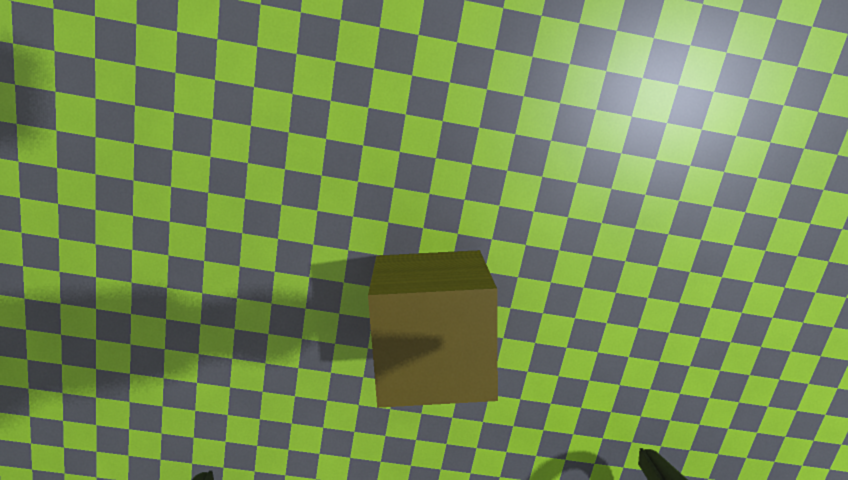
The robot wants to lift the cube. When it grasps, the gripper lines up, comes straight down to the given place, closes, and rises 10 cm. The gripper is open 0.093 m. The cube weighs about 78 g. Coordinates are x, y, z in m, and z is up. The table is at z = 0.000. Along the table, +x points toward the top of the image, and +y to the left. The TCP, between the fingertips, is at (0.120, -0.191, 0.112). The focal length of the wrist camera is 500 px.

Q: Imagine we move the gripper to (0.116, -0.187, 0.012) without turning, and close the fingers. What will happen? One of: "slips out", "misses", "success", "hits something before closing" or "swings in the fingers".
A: success

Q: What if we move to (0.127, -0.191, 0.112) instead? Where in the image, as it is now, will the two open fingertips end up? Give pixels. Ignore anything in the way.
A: (209, 452) and (643, 429)

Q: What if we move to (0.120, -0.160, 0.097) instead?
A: (112, 435) and (491, 416)
